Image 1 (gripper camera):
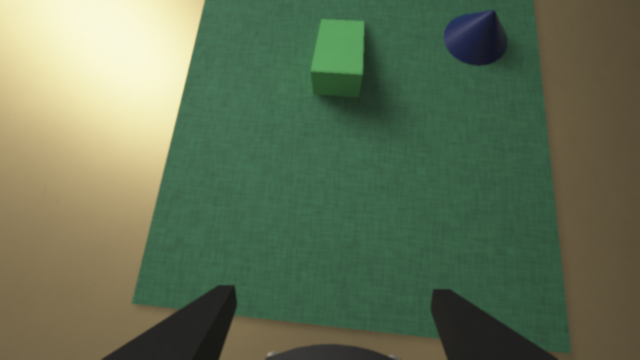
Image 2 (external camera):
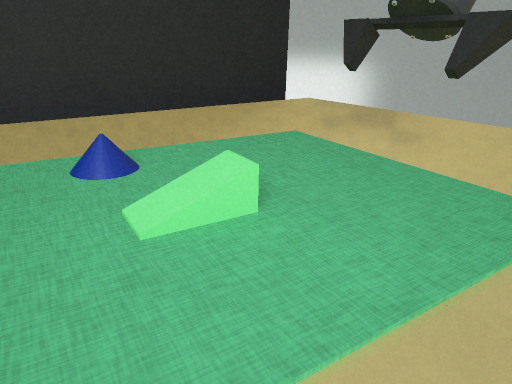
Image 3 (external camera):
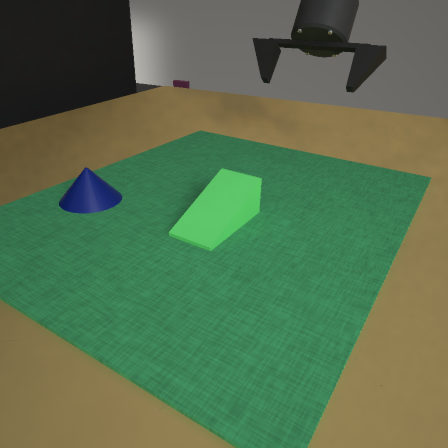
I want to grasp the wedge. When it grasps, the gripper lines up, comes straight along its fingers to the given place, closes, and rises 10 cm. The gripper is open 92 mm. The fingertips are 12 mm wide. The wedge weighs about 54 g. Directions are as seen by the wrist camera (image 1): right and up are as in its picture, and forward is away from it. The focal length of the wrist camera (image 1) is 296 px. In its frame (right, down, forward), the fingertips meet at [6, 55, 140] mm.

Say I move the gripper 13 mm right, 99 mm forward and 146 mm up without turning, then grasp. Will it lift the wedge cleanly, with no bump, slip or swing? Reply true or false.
true
